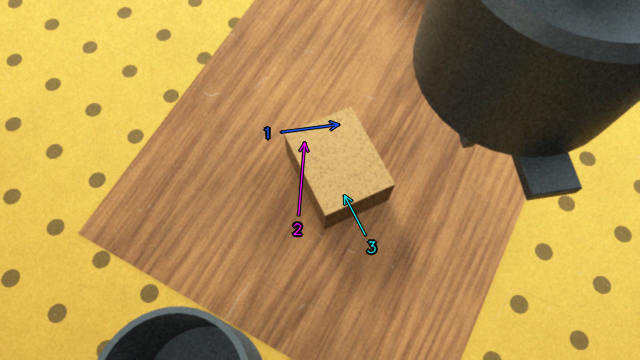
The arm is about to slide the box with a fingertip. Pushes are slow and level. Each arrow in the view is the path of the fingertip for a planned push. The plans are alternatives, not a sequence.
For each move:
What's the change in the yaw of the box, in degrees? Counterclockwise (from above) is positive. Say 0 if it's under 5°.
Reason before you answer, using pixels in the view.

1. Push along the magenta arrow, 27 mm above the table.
Center of mass: (337, 168)
Path: (298, 215) to (304, 143)
Looking along the push, its line passes 25 mm left of the center of mass.
Pushing on the left turns it clockwise.
Answer: -19

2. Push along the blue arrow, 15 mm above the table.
Center of mass: (337, 168)
Path: (281, 132) to (338, 124)
Looking along the push, its line passes 37 mm left of the center of mass.
Pushing on the left turns it clockwise.
Answer: -11
